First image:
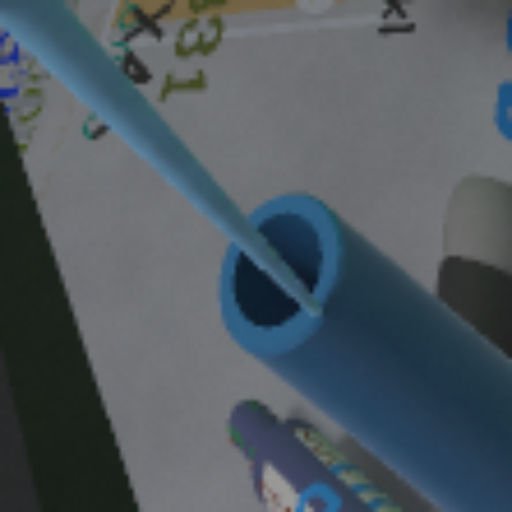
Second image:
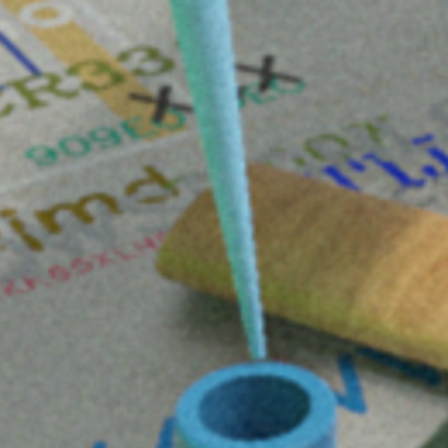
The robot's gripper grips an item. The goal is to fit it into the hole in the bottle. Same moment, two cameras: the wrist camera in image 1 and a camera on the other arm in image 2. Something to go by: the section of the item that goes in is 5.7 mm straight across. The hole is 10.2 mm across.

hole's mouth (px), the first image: (276, 268)
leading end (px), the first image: (316, 310)
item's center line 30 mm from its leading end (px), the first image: (96, 79)
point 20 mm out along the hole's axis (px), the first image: (120, 139)
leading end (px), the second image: (258, 355)
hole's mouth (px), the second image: (255, 407)
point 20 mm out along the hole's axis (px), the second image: (245, 212)
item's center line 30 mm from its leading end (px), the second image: (208, 62)
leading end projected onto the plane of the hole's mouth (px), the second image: (259, 361)
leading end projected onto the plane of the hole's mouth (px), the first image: (321, 314)
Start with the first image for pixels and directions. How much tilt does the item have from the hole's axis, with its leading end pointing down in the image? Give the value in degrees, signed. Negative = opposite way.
+6
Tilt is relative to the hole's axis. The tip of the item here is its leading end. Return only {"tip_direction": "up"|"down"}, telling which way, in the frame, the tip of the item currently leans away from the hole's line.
{"tip_direction": "down"}
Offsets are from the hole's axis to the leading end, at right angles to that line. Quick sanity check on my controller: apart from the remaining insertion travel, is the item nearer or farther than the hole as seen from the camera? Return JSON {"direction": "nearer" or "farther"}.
{"direction": "nearer"}
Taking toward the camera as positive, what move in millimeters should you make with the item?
-7 mm
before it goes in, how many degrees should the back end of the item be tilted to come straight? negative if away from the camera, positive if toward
-2°
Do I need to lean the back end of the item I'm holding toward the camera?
No.
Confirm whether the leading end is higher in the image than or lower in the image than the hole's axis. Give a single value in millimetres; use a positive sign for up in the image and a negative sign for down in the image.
-1
